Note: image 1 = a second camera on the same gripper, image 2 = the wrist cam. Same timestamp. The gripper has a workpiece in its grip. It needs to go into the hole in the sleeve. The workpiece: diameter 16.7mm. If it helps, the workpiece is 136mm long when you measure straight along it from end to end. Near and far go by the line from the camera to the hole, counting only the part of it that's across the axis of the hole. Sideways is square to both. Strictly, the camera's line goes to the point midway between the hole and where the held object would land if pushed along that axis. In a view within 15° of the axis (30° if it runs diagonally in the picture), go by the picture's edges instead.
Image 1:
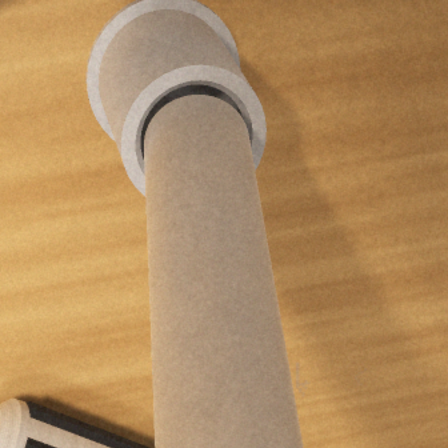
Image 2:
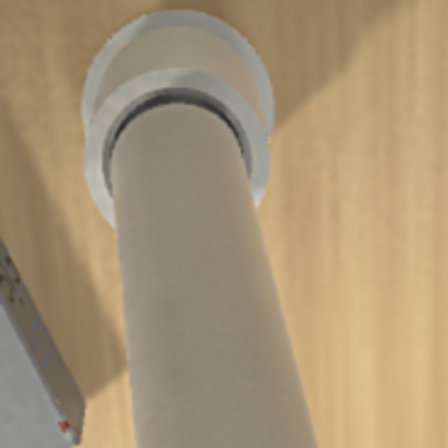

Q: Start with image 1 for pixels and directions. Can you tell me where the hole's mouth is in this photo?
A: (194, 141)
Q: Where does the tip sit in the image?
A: (196, 146)
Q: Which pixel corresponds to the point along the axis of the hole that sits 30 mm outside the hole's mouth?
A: (239, 234)
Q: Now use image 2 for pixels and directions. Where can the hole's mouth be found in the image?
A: (176, 164)
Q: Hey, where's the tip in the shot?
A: (176, 168)
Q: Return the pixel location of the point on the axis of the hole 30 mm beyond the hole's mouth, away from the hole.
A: (175, 245)
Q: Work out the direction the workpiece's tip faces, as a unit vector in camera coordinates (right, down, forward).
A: [-0.10, -0.66, 0.75]
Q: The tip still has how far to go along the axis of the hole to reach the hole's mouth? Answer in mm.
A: 2 mm
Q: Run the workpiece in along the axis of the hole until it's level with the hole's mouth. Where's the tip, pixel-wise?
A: (176, 164)
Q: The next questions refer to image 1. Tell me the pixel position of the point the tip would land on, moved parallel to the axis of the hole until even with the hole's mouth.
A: (194, 141)
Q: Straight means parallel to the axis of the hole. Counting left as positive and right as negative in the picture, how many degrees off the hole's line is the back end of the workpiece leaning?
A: 10°
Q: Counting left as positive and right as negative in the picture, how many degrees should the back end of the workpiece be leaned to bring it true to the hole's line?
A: -10°
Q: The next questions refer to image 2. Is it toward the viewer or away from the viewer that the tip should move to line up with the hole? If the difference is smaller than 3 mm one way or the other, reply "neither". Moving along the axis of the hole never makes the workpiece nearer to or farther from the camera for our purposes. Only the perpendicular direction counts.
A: neither
